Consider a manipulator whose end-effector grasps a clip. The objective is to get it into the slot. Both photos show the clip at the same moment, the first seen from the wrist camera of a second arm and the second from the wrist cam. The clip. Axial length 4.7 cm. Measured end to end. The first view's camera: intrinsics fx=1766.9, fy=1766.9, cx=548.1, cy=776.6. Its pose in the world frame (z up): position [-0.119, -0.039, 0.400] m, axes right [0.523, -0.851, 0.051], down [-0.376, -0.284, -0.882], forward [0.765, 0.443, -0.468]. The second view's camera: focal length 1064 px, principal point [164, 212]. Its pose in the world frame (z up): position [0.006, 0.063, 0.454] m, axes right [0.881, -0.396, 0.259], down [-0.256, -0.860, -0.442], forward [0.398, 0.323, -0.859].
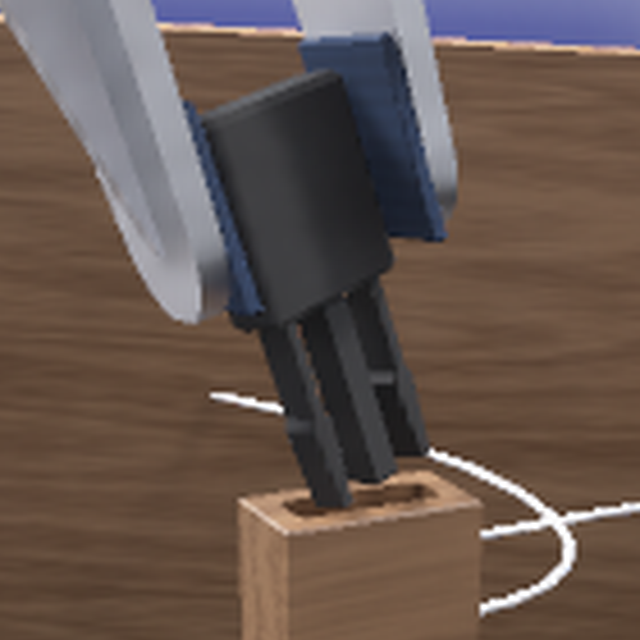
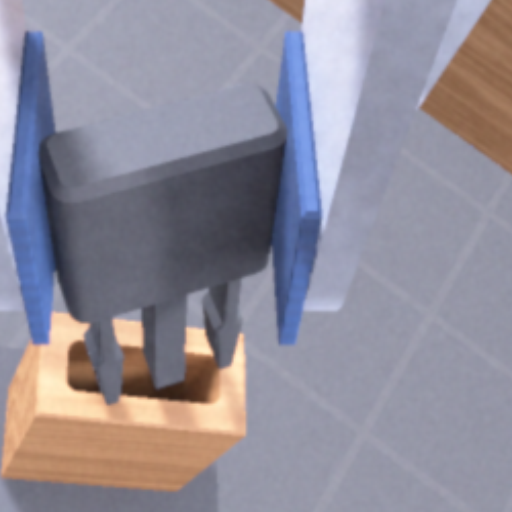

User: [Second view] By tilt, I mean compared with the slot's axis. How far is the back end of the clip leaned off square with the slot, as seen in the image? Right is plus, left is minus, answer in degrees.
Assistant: -15°
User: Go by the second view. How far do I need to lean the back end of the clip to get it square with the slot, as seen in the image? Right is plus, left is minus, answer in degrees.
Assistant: 15°
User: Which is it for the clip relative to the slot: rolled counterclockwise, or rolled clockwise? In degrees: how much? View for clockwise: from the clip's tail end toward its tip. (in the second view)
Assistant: counterclockwise, 19 deg
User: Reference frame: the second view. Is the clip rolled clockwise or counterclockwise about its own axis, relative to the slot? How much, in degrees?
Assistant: counterclockwise, 19 deg
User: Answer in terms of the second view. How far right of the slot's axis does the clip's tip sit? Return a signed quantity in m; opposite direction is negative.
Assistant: 0.002
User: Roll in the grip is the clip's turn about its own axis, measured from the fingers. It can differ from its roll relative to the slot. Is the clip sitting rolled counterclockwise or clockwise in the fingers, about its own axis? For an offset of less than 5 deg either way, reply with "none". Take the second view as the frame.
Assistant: counterclockwise
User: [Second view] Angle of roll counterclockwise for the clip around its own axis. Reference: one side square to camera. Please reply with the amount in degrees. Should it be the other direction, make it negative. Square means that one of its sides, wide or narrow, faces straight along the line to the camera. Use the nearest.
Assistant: 19
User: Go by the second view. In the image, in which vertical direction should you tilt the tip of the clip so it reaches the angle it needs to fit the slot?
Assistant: Up
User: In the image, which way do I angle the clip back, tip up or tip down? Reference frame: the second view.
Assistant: Tip up
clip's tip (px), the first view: [374, 479]
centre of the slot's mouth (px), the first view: [361, 499]
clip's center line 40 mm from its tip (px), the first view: [274, 160]
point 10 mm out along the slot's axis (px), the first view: [361, 422]
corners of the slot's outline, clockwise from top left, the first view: [275, 502], [418, 480], [445, 496], [300, 519]
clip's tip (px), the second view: [163, 367]
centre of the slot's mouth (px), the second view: [145, 372]
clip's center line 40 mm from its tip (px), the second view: [163, 181]
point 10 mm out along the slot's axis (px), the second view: [165, 346]
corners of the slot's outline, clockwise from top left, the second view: [68, 338], [220, 355], [220, 406], [65, 390]
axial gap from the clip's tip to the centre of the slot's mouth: 0.002 m
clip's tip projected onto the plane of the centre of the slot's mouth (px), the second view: [158, 373]
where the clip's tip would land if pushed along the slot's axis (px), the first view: [374, 497]
